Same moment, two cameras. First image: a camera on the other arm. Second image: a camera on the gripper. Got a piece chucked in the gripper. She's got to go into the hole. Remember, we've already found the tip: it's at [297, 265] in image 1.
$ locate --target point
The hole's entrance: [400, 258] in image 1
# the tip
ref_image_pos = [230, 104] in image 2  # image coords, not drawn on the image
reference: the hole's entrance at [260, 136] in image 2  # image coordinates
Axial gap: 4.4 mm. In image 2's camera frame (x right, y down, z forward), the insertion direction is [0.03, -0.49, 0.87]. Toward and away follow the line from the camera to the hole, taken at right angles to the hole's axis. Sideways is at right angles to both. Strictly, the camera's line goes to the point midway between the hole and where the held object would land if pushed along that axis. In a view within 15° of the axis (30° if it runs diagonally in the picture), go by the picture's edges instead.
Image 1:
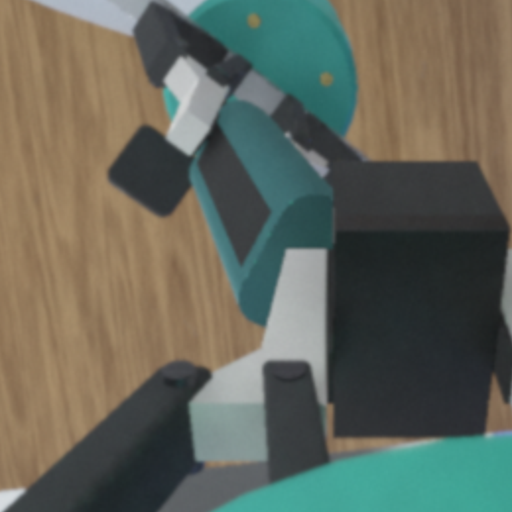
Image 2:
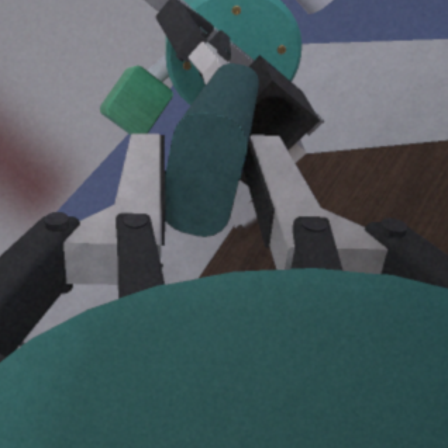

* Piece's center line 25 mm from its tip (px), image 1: [272, 221]
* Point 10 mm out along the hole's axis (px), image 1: [396, 237]
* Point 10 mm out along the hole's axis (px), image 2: [264, 148]
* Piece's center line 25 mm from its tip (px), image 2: [224, 119]
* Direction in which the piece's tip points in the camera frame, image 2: [0.23, -0.30, 0.92]
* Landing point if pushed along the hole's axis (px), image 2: [229, 99]
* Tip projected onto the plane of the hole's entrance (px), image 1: [297, 275]
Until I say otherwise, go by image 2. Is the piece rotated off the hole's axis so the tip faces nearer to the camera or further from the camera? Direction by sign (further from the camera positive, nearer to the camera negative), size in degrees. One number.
15
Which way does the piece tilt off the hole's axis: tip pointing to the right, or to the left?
Right
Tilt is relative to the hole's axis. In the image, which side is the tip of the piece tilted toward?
Right
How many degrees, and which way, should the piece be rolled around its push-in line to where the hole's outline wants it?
31° clockwise.
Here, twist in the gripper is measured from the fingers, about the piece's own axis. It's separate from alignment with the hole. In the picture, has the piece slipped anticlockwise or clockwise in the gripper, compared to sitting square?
clockwise
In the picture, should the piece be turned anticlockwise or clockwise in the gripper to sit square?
anticlockwise
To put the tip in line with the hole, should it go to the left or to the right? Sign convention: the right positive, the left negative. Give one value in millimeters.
7.0
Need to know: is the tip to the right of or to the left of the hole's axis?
Left
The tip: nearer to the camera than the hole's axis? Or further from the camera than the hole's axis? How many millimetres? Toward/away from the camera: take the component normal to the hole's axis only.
Nearer, 19.6 mm
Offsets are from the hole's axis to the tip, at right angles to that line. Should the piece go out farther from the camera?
Yes
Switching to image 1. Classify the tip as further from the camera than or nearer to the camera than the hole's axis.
Further
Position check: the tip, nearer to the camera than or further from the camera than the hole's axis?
Further
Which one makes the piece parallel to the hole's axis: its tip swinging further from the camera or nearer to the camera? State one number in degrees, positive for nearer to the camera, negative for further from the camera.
-1
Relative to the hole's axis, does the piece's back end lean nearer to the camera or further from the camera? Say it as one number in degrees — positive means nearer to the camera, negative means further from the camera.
-1
